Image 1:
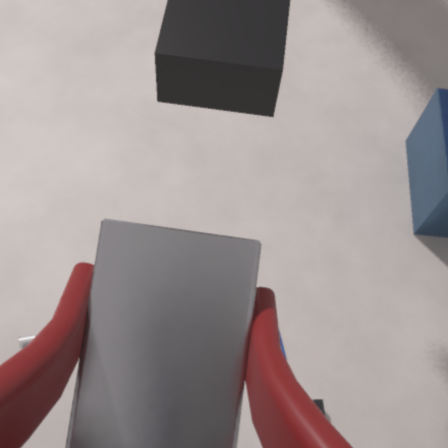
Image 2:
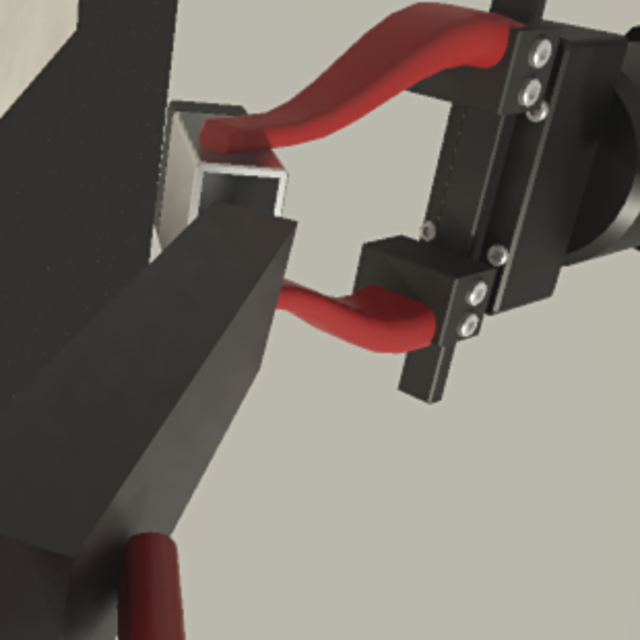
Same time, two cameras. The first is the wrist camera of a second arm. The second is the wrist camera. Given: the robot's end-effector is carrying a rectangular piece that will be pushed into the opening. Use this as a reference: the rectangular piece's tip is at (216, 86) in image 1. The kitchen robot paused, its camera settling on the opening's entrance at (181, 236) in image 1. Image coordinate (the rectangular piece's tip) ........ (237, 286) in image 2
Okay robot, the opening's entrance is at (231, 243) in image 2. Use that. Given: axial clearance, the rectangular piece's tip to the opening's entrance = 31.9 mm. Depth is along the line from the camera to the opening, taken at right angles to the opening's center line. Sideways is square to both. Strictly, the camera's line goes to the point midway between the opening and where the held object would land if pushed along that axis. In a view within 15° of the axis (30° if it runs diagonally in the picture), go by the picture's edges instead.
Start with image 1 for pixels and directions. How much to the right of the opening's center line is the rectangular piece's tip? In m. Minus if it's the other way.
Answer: 0.003
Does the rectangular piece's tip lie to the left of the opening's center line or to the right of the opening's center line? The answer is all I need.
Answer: right
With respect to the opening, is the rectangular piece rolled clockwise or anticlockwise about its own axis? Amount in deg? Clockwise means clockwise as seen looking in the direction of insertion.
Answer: clockwise, 4 degrees
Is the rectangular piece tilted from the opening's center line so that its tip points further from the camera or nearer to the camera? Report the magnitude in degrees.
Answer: nearer, 20 degrees
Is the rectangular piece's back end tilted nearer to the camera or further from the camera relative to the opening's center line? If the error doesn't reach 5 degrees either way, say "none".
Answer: further
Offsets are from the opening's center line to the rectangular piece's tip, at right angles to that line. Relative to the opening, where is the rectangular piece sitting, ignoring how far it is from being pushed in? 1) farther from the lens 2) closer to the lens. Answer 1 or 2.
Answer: 1
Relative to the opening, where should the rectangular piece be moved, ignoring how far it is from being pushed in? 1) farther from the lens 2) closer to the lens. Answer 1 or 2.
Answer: 2
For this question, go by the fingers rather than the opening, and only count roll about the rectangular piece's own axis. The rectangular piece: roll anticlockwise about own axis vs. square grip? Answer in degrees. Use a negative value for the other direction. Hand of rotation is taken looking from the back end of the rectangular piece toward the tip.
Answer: -3
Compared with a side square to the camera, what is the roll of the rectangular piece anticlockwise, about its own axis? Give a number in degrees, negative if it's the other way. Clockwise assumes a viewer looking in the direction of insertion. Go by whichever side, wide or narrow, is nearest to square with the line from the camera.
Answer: -4
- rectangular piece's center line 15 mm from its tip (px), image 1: (225, 34)
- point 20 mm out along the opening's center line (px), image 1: (195, 134)
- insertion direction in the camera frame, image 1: [-0.13, 0.98, -0.14]
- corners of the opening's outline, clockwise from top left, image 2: (203, 171), (280, 177), (257, 310), (184, 305)
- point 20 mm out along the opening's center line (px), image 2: (247, 280)
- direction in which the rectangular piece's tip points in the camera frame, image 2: [0.30, -0.42, 0.86]
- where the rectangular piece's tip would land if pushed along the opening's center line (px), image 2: (212, 226)
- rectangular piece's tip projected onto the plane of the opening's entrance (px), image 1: (195, 242)
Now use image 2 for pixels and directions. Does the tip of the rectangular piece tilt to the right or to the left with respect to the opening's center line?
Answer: right
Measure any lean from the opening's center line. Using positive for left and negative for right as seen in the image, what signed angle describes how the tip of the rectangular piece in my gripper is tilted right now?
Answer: -16°
